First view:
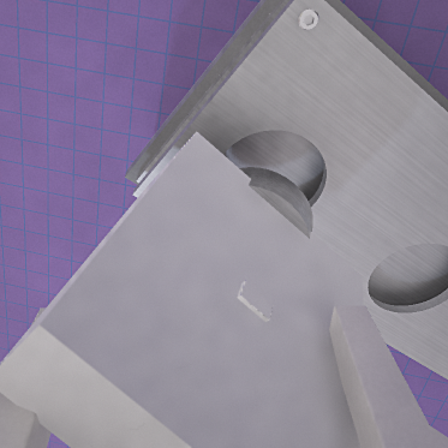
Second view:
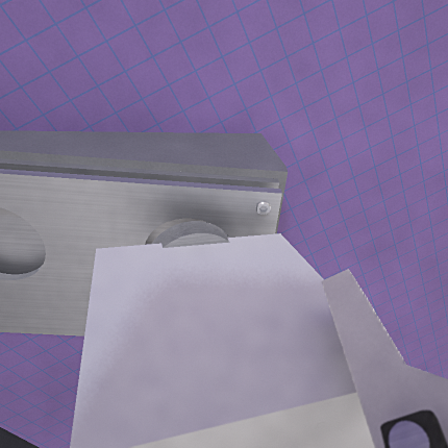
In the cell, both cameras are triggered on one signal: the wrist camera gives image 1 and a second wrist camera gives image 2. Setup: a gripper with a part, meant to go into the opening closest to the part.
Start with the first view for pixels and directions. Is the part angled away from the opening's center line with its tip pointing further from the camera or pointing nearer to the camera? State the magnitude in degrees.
6° further
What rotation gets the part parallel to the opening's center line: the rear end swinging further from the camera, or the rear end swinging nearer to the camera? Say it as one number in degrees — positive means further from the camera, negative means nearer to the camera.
6
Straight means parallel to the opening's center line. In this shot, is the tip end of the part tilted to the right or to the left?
It's tilted to the right.
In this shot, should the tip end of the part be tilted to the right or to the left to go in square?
It should be tilted to the left.
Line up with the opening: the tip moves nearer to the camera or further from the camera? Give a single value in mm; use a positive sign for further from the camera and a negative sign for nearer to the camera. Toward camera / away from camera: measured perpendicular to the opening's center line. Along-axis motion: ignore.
-3.0
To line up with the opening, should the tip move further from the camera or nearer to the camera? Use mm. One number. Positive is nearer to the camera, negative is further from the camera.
3.0
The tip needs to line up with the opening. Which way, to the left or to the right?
Right
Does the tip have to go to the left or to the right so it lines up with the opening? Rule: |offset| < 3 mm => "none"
Right
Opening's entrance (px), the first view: (270, 180)
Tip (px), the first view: (257, 212)
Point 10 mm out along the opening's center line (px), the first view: (275, 200)
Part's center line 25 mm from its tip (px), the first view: (235, 275)
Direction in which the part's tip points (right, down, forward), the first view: [0.31, -0.44, 0.84]
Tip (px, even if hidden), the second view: (190, 261)
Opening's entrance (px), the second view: (189, 256)
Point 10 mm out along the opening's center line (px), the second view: (186, 276)
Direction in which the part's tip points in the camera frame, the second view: [-0.29, -0.31, 0.91]
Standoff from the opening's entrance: 9.5 mm
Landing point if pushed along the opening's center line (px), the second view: (192, 243)
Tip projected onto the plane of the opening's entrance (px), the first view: (254, 192)
